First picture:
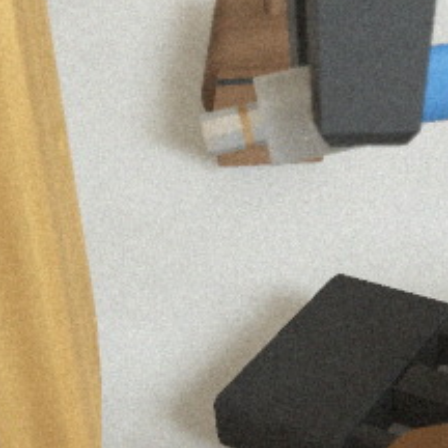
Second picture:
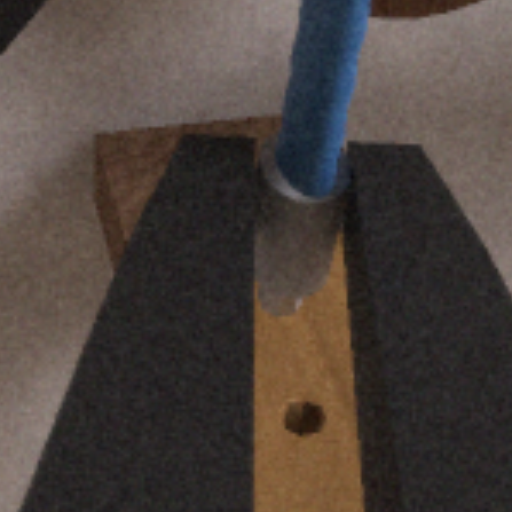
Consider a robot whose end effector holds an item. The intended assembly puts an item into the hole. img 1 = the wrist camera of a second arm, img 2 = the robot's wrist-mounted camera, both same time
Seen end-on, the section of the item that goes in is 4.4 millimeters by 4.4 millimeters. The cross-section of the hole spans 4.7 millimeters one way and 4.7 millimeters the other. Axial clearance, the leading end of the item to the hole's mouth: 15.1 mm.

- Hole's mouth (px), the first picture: (61, 142)
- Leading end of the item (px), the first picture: (203, 135)
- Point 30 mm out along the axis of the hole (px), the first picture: (342, 109)
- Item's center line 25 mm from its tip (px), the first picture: (429, 85)
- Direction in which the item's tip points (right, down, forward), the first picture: [-0.98, 0.22, 0.03]
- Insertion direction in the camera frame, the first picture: [-0.99, 0.12, -0.03]
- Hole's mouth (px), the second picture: (302, 416)
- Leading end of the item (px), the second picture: (279, 300)
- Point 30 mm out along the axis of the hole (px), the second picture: (332, 205)
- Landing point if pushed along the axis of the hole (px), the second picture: (267, 400)
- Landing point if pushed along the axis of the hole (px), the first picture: (65, 152)
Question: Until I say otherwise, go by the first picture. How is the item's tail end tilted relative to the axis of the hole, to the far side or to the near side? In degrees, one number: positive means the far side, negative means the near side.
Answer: -3.1
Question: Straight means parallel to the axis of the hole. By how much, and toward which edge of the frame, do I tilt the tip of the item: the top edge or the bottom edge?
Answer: 5.8° toward the top edge
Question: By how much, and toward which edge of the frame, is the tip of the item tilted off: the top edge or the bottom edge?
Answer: 5.8° toward the bottom edge
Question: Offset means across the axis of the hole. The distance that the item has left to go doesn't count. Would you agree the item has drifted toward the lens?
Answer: No
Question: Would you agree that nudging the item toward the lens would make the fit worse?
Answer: No
